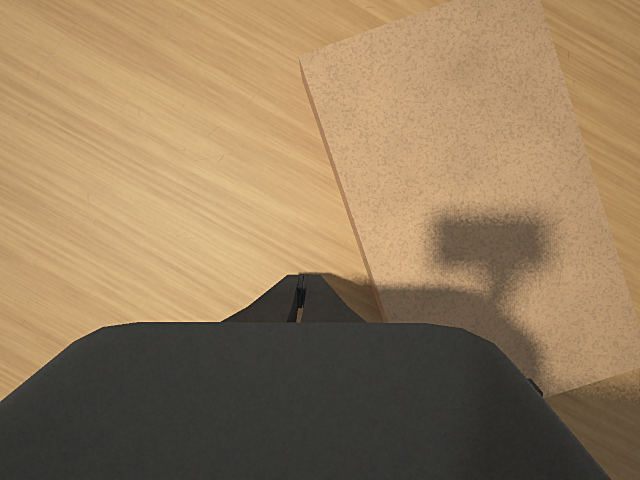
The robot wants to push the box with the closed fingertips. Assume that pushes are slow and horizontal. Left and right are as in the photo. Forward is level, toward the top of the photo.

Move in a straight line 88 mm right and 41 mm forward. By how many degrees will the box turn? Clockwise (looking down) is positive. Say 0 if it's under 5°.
0

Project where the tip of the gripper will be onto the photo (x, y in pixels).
(482, 200)

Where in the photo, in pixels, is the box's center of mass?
(465, 213)
